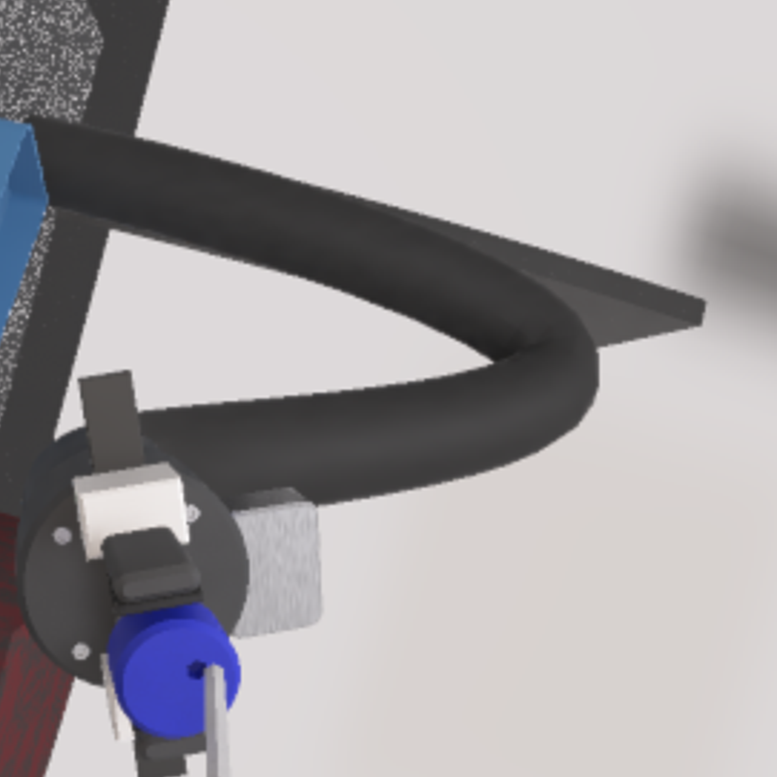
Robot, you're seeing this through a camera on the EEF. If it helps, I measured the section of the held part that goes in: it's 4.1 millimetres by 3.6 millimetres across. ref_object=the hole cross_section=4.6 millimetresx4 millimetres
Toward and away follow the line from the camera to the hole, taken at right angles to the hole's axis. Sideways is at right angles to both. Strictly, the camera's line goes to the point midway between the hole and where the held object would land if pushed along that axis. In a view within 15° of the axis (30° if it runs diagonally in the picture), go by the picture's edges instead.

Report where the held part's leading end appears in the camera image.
(214, 673)
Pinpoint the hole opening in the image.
(197, 670)
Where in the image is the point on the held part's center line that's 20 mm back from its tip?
(216, 716)
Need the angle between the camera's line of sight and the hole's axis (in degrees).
22
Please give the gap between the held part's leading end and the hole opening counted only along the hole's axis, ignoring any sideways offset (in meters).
0.023
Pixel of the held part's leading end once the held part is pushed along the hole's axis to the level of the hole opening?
(194, 635)
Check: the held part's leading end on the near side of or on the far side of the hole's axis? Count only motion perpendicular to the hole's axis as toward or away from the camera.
Near side
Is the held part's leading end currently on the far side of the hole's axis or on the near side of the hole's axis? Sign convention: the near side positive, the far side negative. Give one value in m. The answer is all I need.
0.007
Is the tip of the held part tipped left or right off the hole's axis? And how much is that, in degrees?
9 degrees right
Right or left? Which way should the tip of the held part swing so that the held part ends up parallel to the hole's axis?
Left
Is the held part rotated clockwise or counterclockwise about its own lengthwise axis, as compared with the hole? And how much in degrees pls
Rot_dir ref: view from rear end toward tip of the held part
Unclear from this view: probably between 16 degrees clockwise and 22 degrees counterclockwise. A closer look or another angle would help.
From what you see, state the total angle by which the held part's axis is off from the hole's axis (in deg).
9
